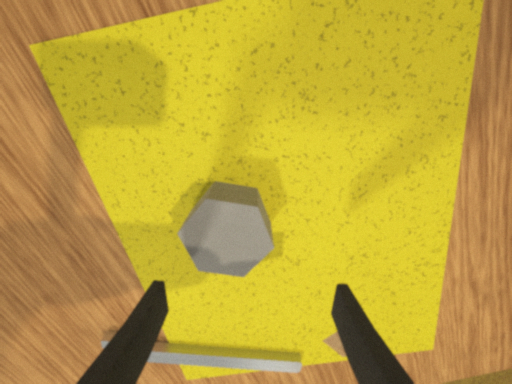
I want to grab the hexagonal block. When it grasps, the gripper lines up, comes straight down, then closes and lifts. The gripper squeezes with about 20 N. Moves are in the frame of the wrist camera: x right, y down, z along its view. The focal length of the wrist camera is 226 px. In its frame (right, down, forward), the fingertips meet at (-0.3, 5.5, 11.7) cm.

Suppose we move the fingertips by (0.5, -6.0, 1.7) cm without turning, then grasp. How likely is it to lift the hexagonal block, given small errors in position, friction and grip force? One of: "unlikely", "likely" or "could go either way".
unlikely

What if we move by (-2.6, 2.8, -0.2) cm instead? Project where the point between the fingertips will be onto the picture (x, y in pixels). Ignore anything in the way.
(198, 356)

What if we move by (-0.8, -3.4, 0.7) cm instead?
(236, 229)

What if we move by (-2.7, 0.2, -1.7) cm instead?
(189, 321)

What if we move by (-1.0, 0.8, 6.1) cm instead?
(239, 271)

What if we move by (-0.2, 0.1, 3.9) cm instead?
(249, 273)

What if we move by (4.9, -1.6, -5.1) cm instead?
(416, 324)

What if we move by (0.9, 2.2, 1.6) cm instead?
(267, 321)

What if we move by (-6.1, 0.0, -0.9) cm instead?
(122, 306)
